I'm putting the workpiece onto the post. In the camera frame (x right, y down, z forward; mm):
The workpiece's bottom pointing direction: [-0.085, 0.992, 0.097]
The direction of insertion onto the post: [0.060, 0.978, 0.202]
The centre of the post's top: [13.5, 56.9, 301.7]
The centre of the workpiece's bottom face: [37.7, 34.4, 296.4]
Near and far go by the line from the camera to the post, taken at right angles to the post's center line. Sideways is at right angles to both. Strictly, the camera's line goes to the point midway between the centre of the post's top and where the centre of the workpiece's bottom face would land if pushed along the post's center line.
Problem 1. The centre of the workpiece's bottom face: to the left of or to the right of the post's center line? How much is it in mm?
26 mm right
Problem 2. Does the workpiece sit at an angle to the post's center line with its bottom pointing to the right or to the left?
left
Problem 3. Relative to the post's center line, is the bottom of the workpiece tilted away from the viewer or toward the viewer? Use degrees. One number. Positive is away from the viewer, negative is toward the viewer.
-7
